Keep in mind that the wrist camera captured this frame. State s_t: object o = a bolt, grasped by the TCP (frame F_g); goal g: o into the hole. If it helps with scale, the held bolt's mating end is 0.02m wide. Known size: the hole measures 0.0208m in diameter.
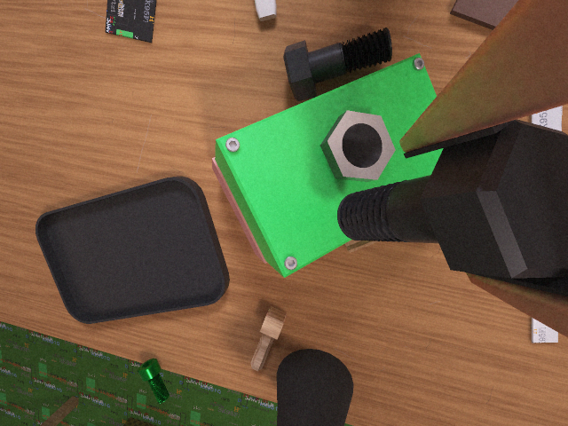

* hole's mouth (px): (362, 145)
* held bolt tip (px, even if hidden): (356, 216)
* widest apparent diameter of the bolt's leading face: 45 px
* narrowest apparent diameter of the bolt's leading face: 37 px
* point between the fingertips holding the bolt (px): (442, 208)
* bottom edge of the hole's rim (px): (367, 167)
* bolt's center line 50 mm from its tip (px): (477, 205)
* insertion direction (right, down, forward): [-0.24, 0.00, 0.97]
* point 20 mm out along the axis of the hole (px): (387, 134)
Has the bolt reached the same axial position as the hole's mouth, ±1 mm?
no
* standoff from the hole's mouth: 15.0 mm
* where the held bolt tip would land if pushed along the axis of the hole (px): (340, 215)
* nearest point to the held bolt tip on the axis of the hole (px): (380, 137)
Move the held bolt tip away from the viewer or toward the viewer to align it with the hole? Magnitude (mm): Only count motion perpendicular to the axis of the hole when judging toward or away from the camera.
away, 18.2 mm
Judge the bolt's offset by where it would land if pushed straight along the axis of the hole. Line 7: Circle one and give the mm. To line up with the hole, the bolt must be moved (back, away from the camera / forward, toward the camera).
Back, away from the camera, 18.2 mm
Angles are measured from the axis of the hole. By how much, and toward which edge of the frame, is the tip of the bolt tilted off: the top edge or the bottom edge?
2° toward the bottom edge
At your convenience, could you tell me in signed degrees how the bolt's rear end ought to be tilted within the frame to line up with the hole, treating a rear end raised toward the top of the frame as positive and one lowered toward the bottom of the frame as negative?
-2°
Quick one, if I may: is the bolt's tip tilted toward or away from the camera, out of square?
Toward
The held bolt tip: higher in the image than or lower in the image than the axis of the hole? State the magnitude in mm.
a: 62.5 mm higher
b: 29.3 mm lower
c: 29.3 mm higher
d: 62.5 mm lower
b
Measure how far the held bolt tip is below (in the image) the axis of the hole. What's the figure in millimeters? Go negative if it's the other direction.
+29.3
